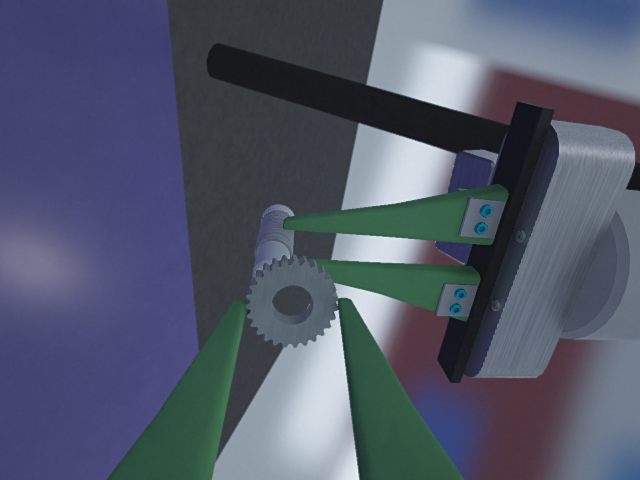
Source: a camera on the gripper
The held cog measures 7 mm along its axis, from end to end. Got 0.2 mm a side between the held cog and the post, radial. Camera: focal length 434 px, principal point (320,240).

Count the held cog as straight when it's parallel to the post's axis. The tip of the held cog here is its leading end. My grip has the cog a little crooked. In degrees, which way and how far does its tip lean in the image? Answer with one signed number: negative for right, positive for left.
3.0°
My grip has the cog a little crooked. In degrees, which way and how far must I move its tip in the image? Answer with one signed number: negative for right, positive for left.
-3.0°
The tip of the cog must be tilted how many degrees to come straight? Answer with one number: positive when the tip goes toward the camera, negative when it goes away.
+11.2°
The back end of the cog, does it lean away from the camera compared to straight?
No
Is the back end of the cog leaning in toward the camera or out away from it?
toward
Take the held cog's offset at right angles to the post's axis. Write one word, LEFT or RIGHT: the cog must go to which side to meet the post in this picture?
LEFT
